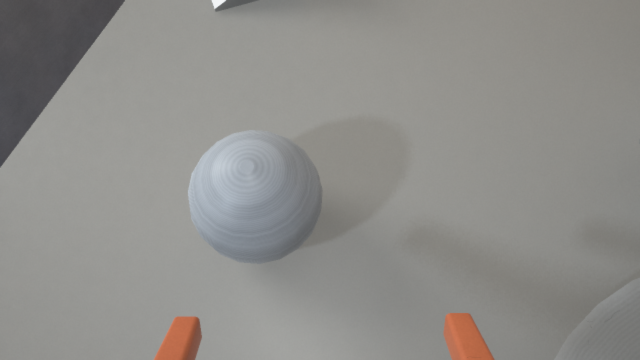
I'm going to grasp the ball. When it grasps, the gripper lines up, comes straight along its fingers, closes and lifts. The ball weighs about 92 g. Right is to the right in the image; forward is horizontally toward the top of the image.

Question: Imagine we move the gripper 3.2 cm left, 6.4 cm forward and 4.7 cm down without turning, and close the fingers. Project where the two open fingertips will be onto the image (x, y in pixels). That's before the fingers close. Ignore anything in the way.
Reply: [170, 207] and [341, 205]

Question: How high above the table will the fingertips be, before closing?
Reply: 4.0 cm

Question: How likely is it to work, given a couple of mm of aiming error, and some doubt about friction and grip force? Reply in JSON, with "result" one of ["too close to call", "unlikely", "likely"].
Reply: {"result": "likely"}

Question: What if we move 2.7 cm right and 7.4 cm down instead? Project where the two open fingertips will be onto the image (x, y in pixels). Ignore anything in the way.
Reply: [292, 352] and [466, 349]

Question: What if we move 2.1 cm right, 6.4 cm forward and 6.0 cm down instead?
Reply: [282, 215] and [446, 213]

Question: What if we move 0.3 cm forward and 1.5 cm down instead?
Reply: [210, 325] and [434, 323]

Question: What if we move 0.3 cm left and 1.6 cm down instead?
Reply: [202, 334] and [427, 332]

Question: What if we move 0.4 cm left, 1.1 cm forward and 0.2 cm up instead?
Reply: [192, 293] and [431, 290]

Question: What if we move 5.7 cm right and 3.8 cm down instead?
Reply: [360, 342] and [562, 339]
